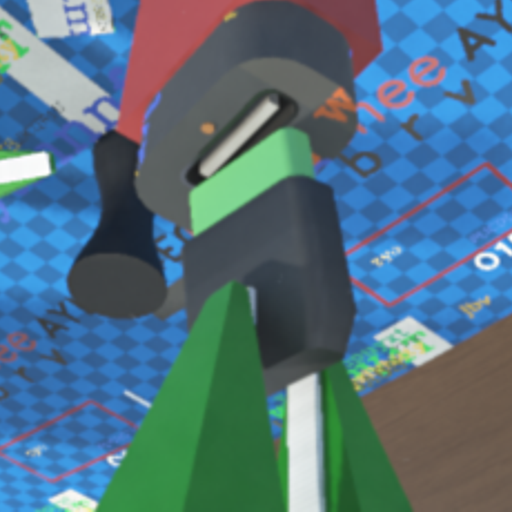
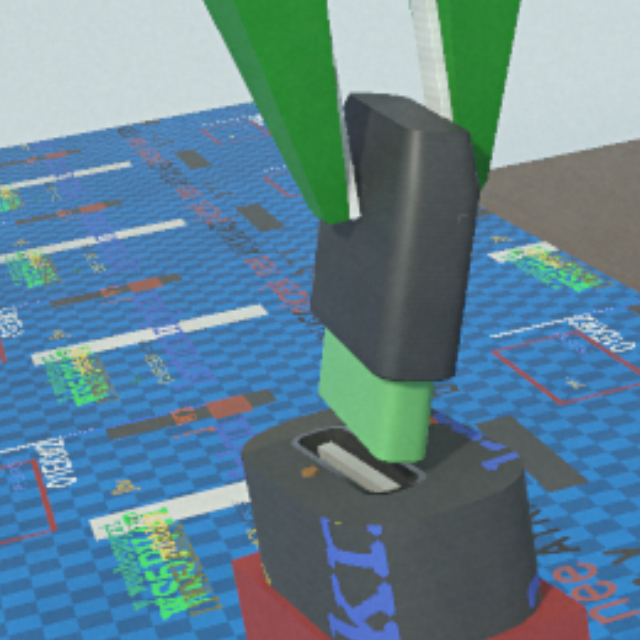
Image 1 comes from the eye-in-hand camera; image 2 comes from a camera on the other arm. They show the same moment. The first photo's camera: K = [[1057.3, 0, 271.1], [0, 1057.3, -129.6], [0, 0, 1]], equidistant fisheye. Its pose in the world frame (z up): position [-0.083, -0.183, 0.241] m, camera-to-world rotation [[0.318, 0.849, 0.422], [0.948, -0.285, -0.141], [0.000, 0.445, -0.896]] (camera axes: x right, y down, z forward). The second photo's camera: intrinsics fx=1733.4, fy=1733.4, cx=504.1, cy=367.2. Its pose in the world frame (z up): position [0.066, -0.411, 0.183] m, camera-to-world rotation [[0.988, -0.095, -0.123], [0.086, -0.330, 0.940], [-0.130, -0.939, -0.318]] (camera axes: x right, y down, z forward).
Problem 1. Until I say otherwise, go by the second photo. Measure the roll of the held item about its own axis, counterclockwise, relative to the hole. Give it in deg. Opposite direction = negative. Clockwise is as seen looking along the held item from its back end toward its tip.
-6
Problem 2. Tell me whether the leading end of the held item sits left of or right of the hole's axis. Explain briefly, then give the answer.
Tip at (369, 425), hole at (356, 458)
Gap along the axis ≈ 3.7 mm
Pushed straight in, it lands at (373, 454)
Its miss has a component of 18.4 px right
Scale that way ≈ 8.51 px/mm
Offset = 18.4 / 8.51 = 2.2 mm
=> Right
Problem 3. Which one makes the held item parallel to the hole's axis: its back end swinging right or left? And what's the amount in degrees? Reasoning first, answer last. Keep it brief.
Tip at (369, 425)
30 mm back along its center line: (399, 175)
If it were straight, that would be at (327, 176)
The difference has a component of 71.0 px right
At about 8.94 px/mm, that's 71.0 / 8.94 = 7.9 mm
Its back end leans asin(7.9 / 30) = 15° that way, so its tip points left
=> 15 deg left
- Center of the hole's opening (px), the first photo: (238, 144)
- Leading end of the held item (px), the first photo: (247, 166)
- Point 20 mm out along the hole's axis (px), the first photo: (234, 232)
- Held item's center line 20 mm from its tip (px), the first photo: (262, 275)
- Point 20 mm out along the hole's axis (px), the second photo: (328, 296)
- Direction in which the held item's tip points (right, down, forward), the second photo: [-0.14, 0.94, 0.30]
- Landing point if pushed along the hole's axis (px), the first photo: (247, 151)
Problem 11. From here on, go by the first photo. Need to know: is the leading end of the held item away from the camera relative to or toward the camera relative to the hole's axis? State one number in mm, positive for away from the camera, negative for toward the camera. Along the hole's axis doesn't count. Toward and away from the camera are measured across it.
1.5
